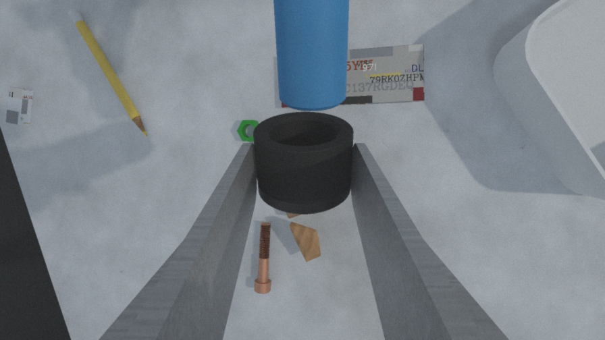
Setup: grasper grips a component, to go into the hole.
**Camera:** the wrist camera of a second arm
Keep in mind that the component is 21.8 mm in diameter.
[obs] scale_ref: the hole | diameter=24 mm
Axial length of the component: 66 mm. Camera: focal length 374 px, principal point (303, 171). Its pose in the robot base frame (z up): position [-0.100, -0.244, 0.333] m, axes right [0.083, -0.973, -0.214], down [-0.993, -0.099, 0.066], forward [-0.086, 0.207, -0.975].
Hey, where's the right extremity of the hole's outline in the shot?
(337, 128)

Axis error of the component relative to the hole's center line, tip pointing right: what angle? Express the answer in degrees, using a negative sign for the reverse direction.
0

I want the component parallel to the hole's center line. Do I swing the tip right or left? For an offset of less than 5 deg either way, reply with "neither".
neither

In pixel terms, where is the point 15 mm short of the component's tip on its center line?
(311, 54)

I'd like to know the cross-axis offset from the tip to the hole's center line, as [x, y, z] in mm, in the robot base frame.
[0.5, 3.6, -1.0]

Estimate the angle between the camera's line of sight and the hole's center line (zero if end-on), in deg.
67

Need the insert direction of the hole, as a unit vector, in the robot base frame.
[-0.90, 0.00, -0.43]

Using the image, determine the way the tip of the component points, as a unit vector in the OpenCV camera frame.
[0.02, 0.87, 0.50]

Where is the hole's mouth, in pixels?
(303, 129)

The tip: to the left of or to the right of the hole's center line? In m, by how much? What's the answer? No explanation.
0.0033 m right

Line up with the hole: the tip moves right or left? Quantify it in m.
0.0033 m left

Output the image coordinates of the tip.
(312, 100)

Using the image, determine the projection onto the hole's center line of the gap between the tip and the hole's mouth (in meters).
0.0109

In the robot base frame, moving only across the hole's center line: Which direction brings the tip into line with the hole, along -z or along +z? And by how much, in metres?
0.0010 m -z

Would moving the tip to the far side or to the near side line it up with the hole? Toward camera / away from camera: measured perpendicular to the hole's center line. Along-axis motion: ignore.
Far side

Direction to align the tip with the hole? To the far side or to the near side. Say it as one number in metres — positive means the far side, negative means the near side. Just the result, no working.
0.0018

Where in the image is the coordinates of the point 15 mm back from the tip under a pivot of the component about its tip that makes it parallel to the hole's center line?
(312, 54)

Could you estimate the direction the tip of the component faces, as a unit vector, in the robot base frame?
[-0.90, -0.01, -0.43]

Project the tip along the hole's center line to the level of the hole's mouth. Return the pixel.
(312, 131)
